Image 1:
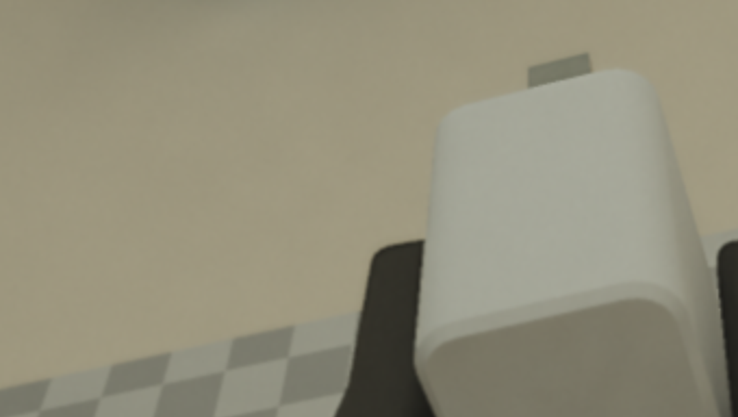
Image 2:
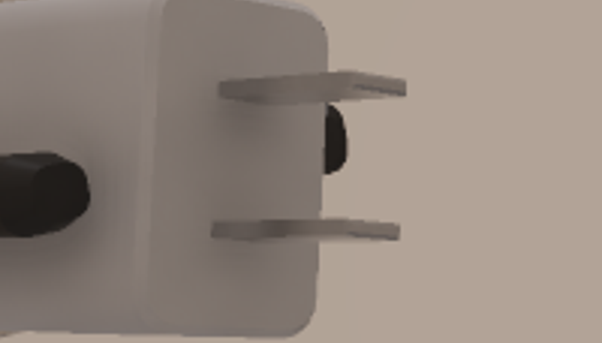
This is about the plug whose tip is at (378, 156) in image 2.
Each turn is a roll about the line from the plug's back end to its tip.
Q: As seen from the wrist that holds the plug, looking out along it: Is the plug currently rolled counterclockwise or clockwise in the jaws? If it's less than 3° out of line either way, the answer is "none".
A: Counterclockwise

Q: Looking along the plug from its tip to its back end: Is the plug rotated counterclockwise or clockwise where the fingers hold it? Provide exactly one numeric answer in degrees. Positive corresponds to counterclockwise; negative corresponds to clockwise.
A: -15

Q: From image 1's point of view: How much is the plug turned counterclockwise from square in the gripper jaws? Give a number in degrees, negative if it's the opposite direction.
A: +15

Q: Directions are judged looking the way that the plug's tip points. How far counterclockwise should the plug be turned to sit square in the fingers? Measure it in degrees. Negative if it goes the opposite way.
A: -15
